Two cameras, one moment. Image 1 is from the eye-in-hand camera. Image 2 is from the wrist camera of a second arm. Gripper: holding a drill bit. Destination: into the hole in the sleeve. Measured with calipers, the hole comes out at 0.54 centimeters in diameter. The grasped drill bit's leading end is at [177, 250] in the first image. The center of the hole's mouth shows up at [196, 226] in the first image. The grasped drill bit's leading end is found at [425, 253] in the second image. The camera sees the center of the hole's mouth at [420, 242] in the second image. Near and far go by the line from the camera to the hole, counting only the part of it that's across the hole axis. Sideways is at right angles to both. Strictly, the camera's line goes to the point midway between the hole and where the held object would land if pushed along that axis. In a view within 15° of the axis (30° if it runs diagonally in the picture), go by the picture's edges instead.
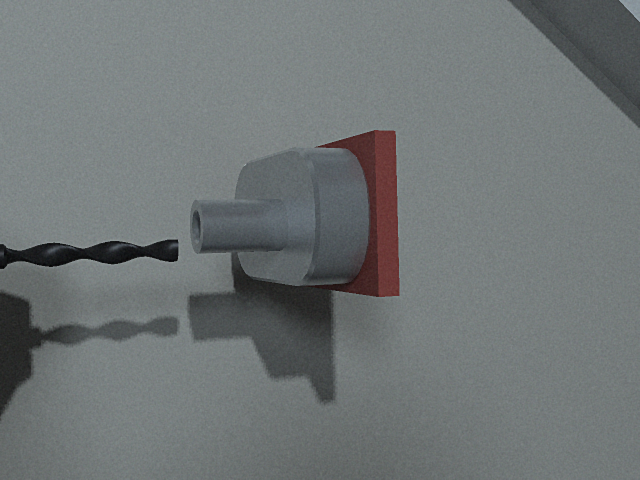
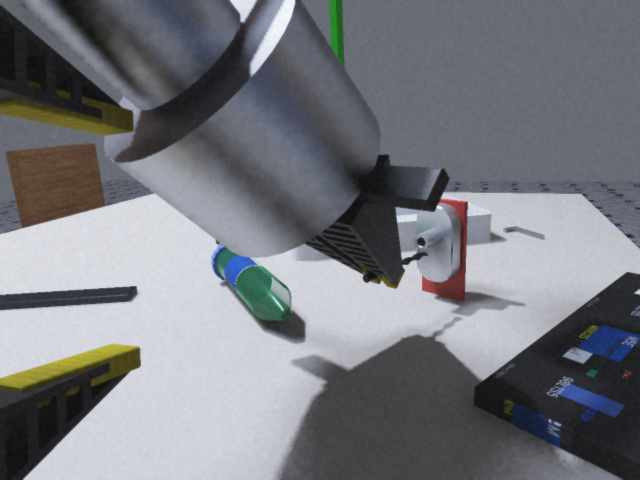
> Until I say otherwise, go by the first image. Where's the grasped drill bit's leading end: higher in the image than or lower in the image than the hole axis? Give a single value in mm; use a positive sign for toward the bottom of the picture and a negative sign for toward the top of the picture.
4.2

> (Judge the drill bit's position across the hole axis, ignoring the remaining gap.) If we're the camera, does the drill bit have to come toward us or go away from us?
toward us

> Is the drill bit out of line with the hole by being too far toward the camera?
No

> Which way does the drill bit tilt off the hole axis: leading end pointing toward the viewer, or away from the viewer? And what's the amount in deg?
away, 1°

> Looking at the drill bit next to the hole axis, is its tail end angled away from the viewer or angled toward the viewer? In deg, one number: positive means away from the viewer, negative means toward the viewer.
-1
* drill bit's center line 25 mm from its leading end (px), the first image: [32, 255]
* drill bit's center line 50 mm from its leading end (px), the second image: [369, 277]
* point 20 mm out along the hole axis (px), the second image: [400, 250]
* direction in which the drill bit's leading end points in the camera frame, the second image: [0.68, -0.19, 0.71]
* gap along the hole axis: 2.3 mm
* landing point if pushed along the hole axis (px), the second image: [427, 252]
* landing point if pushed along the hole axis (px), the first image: [189, 250]
